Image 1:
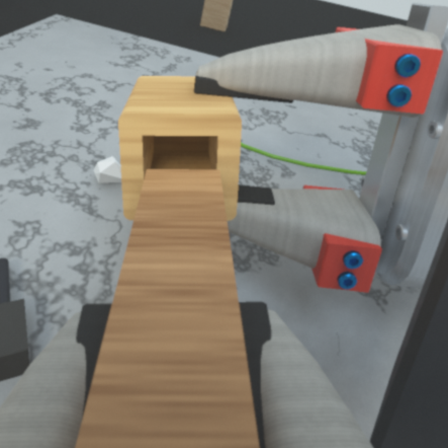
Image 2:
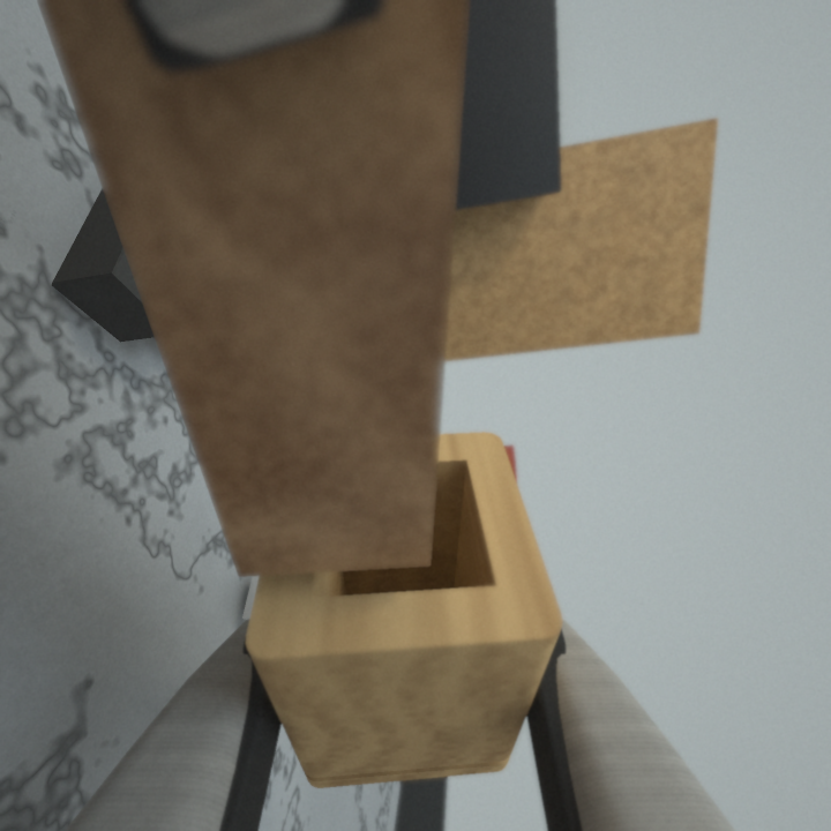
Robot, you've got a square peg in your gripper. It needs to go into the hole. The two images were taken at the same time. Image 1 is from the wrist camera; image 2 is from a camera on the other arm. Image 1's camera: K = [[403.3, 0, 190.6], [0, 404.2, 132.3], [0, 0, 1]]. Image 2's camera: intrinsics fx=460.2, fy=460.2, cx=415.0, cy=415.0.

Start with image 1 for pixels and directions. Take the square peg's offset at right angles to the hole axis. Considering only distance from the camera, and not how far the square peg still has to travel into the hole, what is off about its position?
It is too far from the camera
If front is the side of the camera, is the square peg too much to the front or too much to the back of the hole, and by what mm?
Too much to the back, 7.3 mm.
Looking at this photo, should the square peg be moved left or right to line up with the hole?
It should be moved left.
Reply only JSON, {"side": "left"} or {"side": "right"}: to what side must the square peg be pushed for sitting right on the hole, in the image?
{"side": "left"}
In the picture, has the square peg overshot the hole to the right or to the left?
It has overshot to the right.
